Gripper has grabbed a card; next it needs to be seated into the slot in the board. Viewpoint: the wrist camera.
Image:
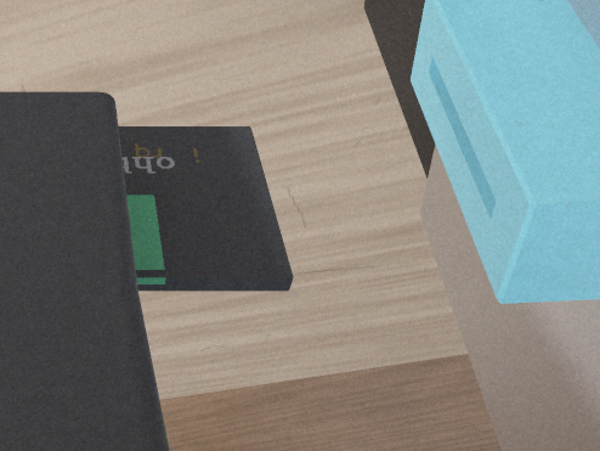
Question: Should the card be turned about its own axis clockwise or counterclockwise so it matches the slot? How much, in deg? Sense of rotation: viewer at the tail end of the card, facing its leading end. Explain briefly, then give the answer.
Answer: Across its leading end, its midline runs from (267, 208) to (270, 195)
Matched to the slot, that would run from (267, 208) to (271, 195)
So it's rolled about 2° counterclockwise
Answer: 2° clockwise
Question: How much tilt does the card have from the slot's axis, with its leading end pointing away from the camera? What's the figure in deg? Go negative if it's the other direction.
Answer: 8
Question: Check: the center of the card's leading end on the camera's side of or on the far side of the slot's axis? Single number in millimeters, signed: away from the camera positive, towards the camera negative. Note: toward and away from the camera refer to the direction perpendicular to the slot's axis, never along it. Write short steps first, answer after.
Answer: Leading end at (269, 201), slot at (459, 130)
Gap along the axis ≈ 21.9 mm
Pushed straight in, it lands at (476, 188)
Its miss has a component of 12.5 px towards the camera
Scale that way ≈ 3.1 px/mm
Offset = 12.5 / 3.1 = 4.0 mm
Answer: -4.0
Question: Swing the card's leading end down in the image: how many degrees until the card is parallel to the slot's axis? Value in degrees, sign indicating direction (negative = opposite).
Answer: -4
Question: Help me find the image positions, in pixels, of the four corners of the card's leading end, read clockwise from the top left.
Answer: (251, 126), (294, 277), (290, 291), (248, 139)
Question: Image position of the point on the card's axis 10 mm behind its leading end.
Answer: (180, 201)
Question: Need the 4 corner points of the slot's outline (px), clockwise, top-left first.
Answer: (432, 55), (496, 201), (490, 219), (428, 72)
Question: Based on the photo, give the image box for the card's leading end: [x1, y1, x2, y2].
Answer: [248, 126, 294, 291]
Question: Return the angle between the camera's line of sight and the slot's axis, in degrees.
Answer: 72
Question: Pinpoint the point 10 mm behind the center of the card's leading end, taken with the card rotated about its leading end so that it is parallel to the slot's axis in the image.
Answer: (179, 207)
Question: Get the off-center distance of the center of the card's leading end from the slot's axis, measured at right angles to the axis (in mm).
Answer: 7.7
